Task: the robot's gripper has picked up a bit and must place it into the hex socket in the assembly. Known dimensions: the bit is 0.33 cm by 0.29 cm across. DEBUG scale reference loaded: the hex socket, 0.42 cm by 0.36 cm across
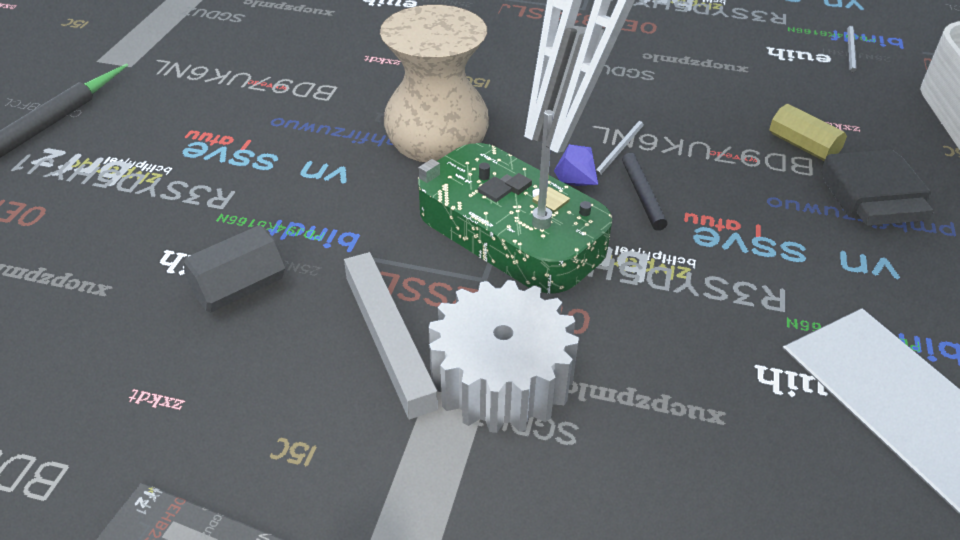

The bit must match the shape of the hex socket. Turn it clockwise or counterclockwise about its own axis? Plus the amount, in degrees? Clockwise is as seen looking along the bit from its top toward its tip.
Unclear from this view: probably between 28° clockwise and 13° counterclockwise. I'd look again from closer, or from another side.
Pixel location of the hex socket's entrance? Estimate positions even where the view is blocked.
[542, 213]
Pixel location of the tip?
[541, 214]
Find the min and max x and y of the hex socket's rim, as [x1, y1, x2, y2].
[537, 209, 547, 216]
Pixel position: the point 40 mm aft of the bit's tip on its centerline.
[548, 122]
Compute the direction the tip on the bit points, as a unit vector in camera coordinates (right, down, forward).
[-0.01, 0.72, 0.69]
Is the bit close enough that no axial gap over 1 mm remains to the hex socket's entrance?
yes
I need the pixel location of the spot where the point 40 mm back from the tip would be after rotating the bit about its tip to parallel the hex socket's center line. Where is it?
[548, 122]
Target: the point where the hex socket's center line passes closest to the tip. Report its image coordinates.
[542, 212]
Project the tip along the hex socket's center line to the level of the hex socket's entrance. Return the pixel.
[541, 214]
